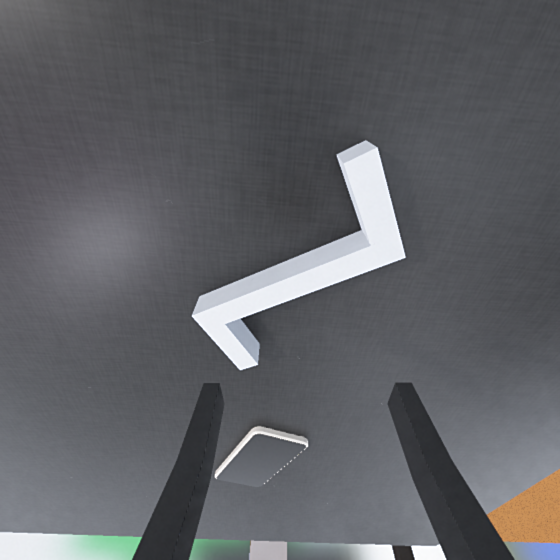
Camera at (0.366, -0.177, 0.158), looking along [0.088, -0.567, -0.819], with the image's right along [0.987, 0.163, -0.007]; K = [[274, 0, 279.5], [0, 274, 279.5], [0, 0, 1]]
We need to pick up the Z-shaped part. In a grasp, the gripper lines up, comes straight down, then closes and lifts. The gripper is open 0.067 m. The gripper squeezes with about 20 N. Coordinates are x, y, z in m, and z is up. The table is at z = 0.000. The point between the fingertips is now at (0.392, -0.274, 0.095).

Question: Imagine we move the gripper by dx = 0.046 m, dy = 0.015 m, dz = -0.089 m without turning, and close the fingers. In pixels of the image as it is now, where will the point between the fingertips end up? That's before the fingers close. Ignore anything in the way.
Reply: (370, 262)

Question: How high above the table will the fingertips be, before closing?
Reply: 0.006 m

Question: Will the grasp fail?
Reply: Yes.

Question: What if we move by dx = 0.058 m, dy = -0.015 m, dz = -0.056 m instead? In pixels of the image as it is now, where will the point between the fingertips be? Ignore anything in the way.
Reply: (386, 334)

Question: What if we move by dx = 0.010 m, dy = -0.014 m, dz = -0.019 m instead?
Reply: (318, 376)

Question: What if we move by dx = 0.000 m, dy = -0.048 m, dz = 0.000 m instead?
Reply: (285, 448)

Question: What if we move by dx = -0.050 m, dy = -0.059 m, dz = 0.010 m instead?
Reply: (176, 474)

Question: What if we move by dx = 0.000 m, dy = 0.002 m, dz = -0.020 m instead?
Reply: (304, 351)

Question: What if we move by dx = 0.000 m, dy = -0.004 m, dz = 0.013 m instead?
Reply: (306, 431)
